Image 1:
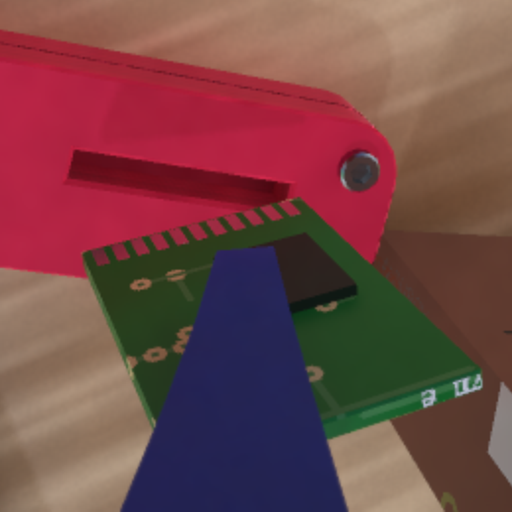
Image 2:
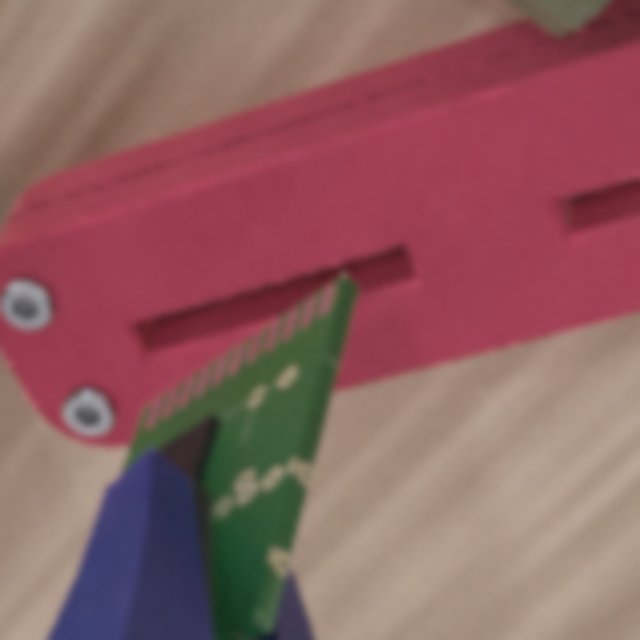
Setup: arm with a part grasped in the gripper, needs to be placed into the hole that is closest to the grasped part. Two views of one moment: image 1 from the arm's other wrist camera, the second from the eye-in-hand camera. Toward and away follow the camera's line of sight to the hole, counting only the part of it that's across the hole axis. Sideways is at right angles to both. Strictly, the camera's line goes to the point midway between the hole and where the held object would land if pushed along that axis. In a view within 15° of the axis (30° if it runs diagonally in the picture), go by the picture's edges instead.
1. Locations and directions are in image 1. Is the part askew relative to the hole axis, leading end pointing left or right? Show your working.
Leading end at (194, 230)
30 mm back along its center line: (309, 388)
If it were straight, that would be at (273, 412)
The difference has a component of 42.5 px right
At about 13.54 px/mm, that's 42.5 / 13.54 = 3.1 mm
Its tail end leans asin(3.1 / 30) = 6° that way, so its leading end points left
Answer: Left
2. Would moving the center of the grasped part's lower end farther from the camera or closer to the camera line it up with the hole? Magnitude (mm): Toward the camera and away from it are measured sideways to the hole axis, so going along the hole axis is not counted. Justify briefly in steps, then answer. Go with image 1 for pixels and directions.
Image 1: leading end at (194, 230), hole at (182, 182)
Image 2: leading end at (247, 348), hole at (271, 305)
Let g be the gap along the axis, d the offset away from image 1's camera, and s the offset to the right in image 1
s ≈ -0.9 mm
In image 1 it looks 4.8 mm out along the axis: 0.43 g + 0.9 d + 0.01 s = 4.8
In image 2 it looks 3.8 mm out along the axis: 0.57 g - 0.24 d + 0.78 s = 3.8
Solving: g = 8.4 mm, d = 1.3 mm
Answer: 1.3 mm closer
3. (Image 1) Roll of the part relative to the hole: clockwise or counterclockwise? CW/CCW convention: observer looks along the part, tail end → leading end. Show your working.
Across its leading end, its midline runs from (82, 258) to (299, 203)
Matched to the hole, that would run from (83, 217) to (297, 241)
So it's rolled about 21° counterclockwise
Answer: Counterclockwise
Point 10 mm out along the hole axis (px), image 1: (200, 223)
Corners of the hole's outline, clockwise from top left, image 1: (74, 151), (292, 185), (284, 212), (67, 180)
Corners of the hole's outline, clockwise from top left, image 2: (130, 327), (404, 248), (419, 281), (147, 357)
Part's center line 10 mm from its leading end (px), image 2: (221, 433)
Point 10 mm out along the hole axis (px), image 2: (252, 374)
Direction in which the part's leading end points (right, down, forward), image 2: [0.22, -0.63, 0.75]
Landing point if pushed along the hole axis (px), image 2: (264, 290)
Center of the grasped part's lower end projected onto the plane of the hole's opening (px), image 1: (179, 195)
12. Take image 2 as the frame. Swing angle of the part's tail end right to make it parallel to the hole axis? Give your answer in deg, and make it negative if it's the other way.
+1
